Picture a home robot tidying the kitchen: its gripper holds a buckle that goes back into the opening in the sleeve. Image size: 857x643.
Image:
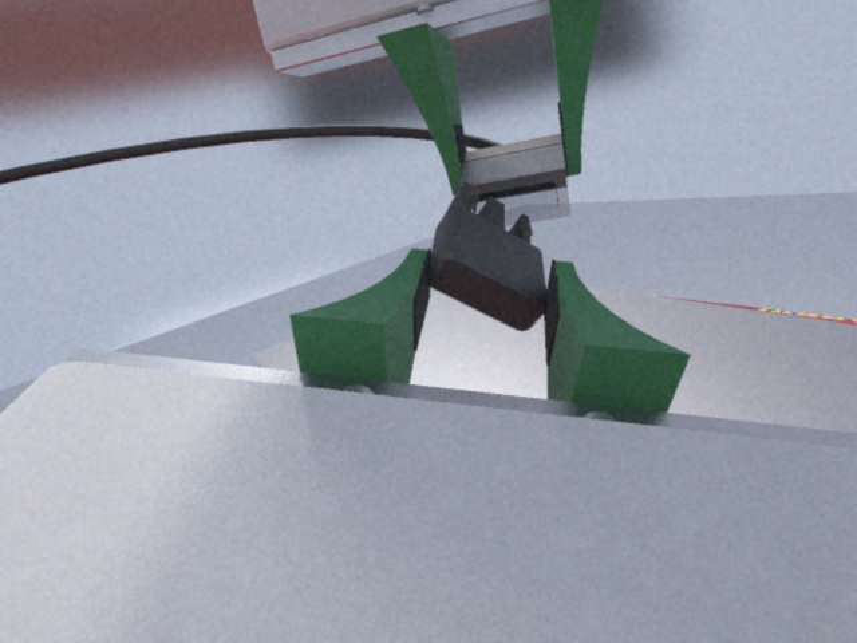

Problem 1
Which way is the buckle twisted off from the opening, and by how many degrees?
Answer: Clockwise, 43°

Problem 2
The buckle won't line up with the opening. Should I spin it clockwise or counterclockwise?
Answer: Spin it 43° counterclockwise.

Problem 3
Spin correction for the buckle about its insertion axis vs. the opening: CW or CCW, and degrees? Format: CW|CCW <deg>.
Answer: CCW 43

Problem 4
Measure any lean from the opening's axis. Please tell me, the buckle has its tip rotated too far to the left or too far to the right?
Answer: Too far to the left.

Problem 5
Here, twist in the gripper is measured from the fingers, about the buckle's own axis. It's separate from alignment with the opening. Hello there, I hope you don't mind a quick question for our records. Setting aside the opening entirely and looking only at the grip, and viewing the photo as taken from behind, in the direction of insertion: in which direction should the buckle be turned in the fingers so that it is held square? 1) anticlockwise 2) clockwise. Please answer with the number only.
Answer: 1

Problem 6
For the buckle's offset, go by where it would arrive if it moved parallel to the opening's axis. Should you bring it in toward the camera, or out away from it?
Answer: In toward the camera

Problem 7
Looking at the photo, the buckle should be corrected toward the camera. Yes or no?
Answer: Yes

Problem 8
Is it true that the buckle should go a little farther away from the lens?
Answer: No

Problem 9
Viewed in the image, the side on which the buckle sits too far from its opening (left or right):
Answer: Left

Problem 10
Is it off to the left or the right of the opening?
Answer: left

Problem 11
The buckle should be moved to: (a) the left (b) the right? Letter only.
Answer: b
